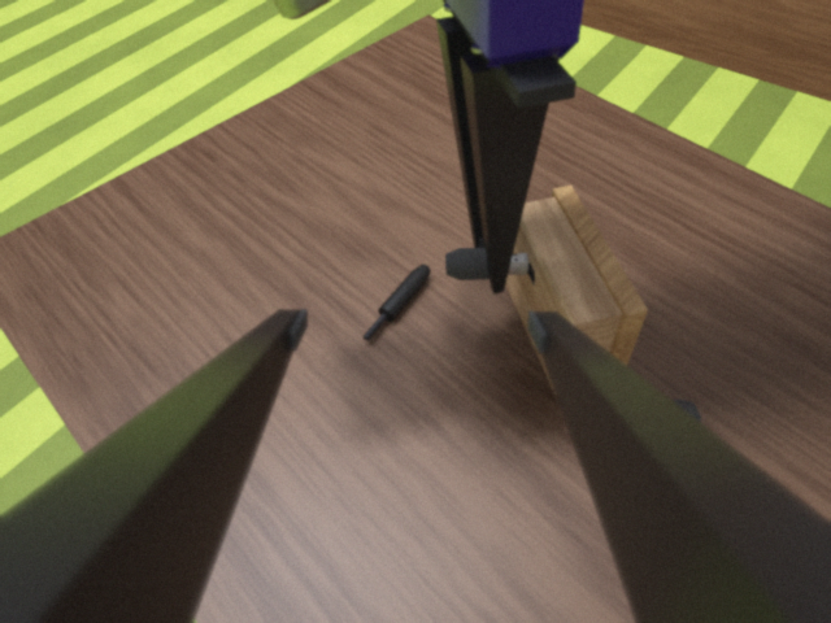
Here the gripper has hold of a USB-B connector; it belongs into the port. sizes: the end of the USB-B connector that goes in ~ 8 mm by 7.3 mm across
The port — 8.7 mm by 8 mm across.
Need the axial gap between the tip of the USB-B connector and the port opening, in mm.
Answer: 1.1 mm
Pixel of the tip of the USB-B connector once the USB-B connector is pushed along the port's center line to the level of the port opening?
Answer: (529, 262)
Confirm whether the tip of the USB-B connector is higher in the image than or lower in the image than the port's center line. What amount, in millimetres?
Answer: Higher, 4.9 mm
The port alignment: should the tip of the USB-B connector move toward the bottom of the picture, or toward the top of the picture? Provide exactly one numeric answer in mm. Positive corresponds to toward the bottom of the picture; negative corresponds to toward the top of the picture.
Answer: 4.9
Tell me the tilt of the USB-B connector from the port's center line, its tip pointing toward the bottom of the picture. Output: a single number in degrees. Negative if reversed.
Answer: 12
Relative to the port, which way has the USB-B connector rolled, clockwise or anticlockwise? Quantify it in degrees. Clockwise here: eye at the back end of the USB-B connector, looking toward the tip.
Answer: Hard to tell from this view: somewhere between 14° clockwise and 21° anticlockwise. A closer look or another angle would help.
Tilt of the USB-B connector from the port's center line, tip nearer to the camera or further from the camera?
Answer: Nearer
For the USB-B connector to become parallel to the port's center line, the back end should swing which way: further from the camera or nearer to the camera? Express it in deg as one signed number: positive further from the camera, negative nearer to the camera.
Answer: -8
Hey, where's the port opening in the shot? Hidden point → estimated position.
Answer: (531, 273)
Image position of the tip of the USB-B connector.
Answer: (527, 263)
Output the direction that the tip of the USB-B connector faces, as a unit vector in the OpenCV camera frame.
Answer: [1.00, -0.01, -0.02]
